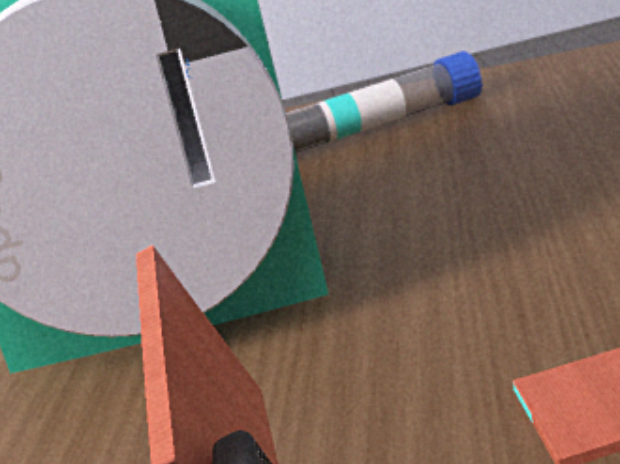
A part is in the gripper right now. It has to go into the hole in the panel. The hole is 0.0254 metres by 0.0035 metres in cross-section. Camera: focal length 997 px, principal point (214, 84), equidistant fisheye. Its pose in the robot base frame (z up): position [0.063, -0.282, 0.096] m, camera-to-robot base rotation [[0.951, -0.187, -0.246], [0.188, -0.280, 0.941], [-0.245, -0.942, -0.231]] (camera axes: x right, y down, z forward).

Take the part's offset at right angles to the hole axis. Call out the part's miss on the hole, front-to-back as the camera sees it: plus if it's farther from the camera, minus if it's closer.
+2.6 mm
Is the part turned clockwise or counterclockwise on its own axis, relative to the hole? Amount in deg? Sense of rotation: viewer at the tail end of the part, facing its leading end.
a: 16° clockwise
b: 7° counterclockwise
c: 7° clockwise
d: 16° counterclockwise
d
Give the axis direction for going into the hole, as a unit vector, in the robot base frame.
[-0.26, 0.96, 0.00]
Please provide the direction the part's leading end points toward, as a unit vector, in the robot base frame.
[-0.25, 0.95, 0.18]
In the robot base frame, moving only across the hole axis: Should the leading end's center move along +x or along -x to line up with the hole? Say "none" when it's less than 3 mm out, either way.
none
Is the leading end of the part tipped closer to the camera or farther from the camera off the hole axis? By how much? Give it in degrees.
closer, 10°
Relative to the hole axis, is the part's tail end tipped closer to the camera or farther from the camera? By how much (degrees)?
farther, 10°
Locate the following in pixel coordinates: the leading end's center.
(201, 325)
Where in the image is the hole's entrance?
(185, 119)
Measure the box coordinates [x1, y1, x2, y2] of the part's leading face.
[135, 243, 261, 396]
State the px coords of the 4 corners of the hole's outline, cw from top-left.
(159, 56), (177, 51), (212, 180), (194, 185)
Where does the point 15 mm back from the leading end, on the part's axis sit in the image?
(216, 414)
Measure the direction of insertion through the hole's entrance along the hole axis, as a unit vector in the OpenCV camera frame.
[-0.07, -0.22, 0.97]
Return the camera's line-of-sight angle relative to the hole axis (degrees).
15°
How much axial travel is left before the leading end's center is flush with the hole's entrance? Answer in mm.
Can't tell exactly from nearly end-on: roughly 66 to 85 mm. A side view would settle it.
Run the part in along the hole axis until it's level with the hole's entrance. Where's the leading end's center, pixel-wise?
(176, 134)
